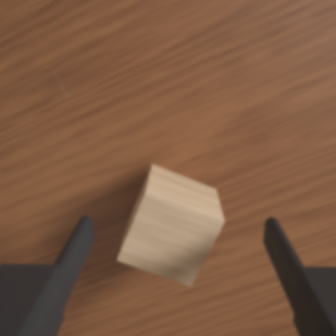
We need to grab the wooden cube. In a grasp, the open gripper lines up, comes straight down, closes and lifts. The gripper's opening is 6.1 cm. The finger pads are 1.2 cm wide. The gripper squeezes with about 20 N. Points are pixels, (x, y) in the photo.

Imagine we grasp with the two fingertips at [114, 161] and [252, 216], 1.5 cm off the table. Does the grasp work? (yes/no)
yes
